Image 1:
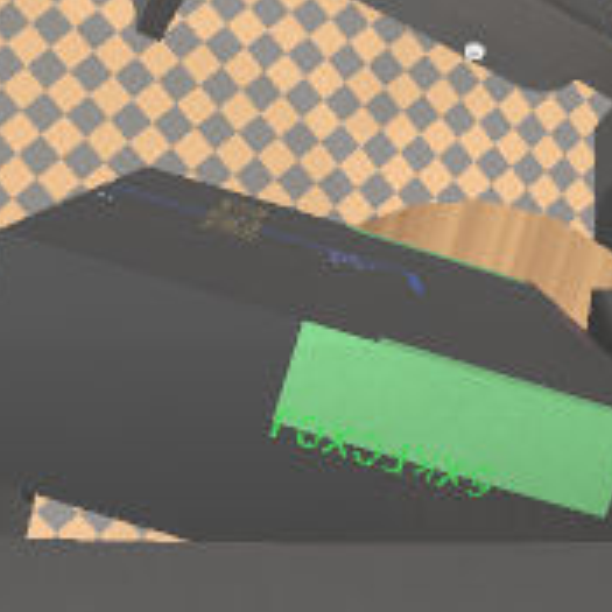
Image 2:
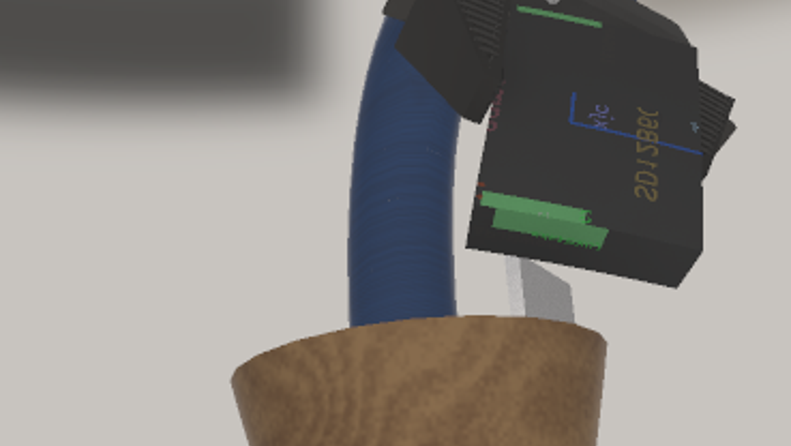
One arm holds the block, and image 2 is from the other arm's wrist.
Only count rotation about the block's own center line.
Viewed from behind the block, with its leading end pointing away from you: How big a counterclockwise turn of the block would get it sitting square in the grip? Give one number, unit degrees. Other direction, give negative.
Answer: 17
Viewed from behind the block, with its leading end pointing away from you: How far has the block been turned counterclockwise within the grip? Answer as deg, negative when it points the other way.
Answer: -17
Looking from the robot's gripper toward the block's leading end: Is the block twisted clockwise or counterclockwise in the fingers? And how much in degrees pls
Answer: clockwise, 17°
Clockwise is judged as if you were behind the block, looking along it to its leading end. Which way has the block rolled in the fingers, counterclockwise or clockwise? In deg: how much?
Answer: clockwise, 17°
